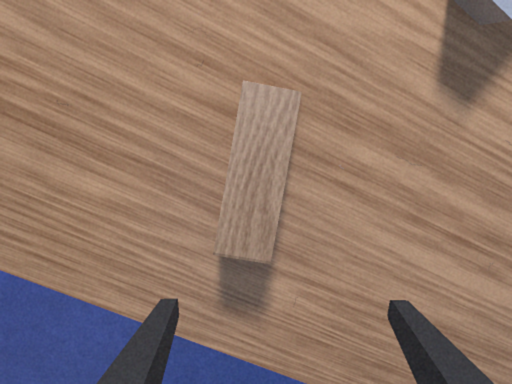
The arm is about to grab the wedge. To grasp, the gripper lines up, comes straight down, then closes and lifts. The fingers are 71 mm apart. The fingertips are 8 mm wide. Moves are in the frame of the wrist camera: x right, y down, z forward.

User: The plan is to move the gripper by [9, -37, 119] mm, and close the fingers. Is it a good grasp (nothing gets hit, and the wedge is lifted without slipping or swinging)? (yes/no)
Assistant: no

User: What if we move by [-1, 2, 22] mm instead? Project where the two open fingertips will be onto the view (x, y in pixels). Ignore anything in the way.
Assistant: [189, 293] and [365, 294]

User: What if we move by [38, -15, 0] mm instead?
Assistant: [291, 262] and [501, 263]
